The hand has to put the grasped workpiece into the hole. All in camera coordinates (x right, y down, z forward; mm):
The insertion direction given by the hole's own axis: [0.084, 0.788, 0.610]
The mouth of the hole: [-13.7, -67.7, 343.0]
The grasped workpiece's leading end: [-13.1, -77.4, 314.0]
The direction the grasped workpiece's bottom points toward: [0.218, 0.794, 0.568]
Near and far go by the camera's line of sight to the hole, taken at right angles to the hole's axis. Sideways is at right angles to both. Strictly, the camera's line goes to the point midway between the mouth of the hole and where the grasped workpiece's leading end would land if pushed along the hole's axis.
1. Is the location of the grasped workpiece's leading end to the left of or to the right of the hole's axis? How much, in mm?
1.4 mm right

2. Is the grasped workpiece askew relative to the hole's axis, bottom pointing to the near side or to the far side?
near side

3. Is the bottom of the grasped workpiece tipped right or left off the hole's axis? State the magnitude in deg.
8 degrees right

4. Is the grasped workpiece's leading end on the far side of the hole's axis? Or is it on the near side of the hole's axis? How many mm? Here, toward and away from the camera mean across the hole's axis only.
17.1 mm to the near side
